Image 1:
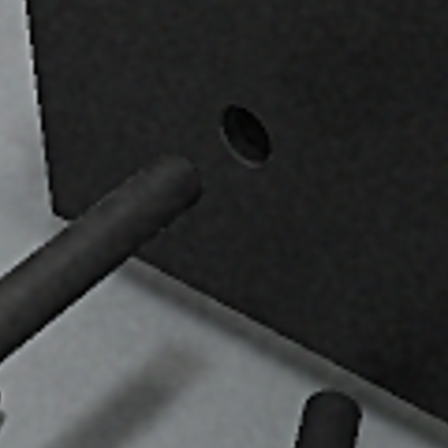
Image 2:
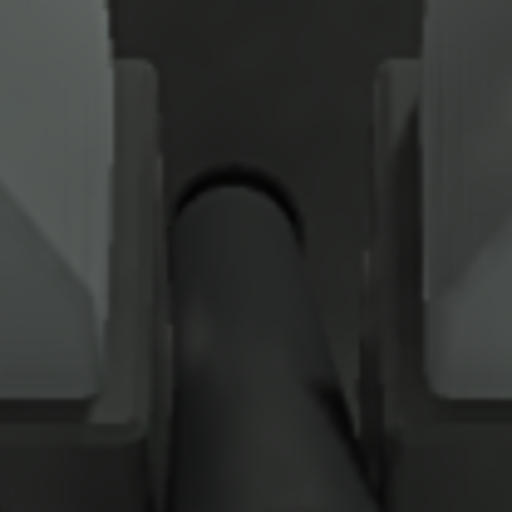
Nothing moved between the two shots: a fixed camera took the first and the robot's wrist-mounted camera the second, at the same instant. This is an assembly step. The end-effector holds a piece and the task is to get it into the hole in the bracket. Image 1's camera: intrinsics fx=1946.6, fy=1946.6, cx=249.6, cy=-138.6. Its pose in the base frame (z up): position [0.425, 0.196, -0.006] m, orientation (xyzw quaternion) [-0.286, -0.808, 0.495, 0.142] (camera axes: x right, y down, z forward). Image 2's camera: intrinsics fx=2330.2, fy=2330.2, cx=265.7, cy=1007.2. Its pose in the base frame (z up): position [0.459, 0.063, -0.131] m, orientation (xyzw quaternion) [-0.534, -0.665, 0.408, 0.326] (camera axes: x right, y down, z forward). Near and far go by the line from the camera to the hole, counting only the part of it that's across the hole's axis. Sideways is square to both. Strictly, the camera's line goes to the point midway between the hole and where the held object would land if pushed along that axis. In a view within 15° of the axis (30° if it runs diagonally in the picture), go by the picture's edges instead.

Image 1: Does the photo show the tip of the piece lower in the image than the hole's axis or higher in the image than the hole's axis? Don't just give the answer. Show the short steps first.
Tip at [181, 176], hole at [244, 136]
Gap along the axis ≈ 12.1 mm
Pushed straight in, it lands at [243, 130]
Its miss has a component of 5.5 px toward the top of the picture
Scale that way ≈ 7.8 px/mm
Offset = 5.5 / 7.8 = 0.7 mm
=> higher
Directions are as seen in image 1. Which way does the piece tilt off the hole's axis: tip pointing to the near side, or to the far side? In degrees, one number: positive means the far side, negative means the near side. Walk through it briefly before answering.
If it were straight, the piece would be seen about 56° from end-on
It's seen about 54° from end-on
Its rear end leans 56 - 54 = 2° to the near side, so its tip points to the far side
=> 2
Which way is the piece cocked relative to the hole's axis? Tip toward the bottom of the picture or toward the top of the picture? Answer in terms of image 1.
up
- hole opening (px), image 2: [234, 239]
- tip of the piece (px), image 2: [232, 253]
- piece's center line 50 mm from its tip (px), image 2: [264, 459]
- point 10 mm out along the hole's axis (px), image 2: [232, 265]
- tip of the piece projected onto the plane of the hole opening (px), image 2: [234, 222]
